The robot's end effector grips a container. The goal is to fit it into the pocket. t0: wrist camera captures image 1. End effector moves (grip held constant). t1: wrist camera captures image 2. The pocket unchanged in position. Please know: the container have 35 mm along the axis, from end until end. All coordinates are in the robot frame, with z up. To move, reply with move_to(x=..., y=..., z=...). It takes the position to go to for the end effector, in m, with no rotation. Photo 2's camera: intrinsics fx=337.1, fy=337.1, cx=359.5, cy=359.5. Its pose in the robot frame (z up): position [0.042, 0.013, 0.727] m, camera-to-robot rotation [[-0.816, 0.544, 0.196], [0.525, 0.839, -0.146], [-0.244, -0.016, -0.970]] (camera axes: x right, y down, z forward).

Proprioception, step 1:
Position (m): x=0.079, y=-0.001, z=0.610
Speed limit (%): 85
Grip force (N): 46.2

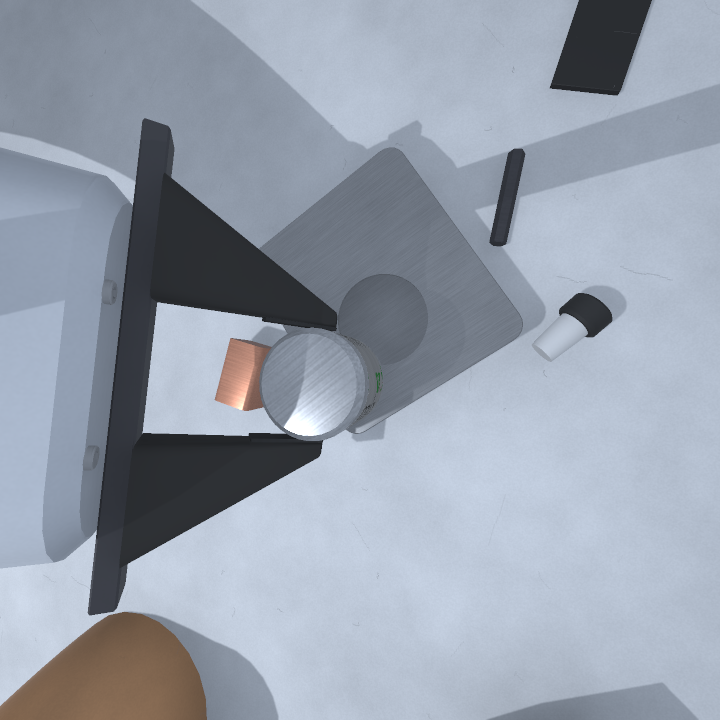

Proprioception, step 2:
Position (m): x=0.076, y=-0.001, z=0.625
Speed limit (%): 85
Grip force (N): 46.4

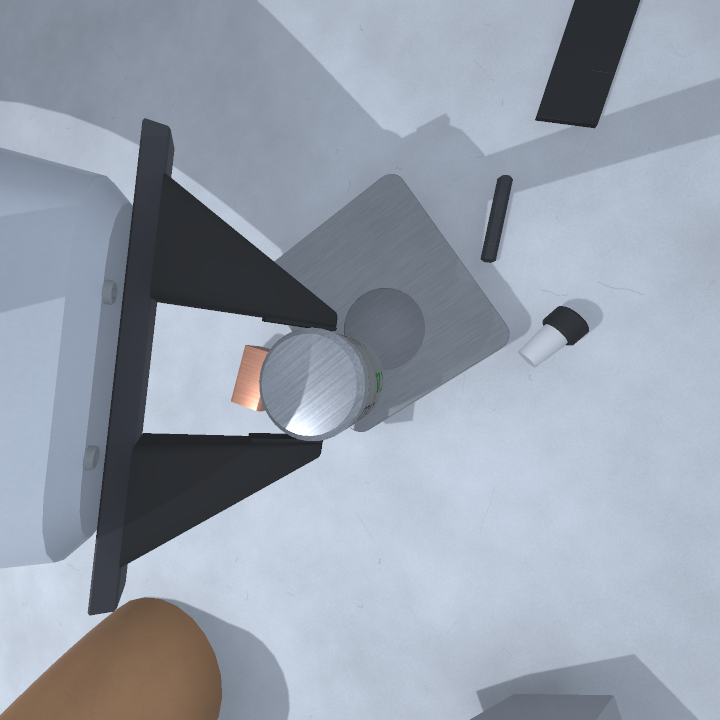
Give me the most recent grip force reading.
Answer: 46.4 N

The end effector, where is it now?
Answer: x=0.076, y=-0.001, z=0.625

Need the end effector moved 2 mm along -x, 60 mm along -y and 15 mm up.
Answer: move_to(x=0.074, y=-0.061, z=0.640)
